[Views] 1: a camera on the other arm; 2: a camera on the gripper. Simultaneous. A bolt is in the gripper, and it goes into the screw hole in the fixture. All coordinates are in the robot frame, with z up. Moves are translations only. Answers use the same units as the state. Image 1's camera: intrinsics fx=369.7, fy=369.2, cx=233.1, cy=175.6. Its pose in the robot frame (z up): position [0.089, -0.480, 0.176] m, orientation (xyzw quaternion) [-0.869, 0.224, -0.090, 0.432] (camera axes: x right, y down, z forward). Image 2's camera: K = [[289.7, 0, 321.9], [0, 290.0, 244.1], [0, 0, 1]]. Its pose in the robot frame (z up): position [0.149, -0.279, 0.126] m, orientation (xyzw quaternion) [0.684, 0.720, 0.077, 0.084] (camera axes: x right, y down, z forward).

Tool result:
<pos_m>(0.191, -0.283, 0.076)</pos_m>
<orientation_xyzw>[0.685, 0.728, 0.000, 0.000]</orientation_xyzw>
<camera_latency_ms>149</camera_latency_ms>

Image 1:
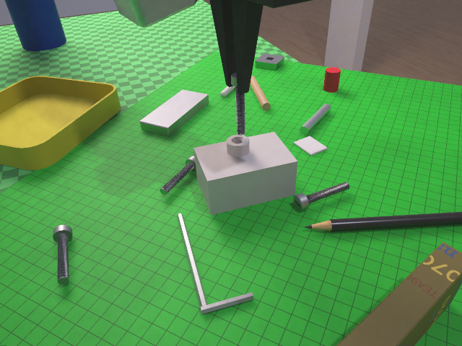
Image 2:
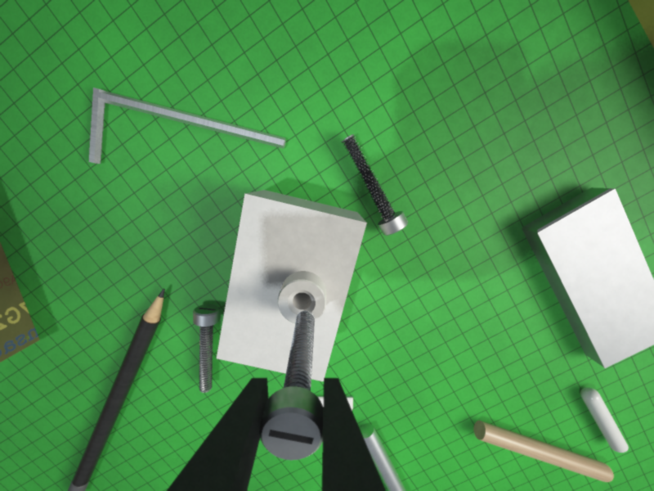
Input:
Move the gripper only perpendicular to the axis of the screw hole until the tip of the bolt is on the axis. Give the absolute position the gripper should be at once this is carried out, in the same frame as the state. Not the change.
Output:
(0.187, -0.285, 0.076)
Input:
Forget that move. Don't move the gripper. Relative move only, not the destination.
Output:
(0.000, 0.000, 0.000)
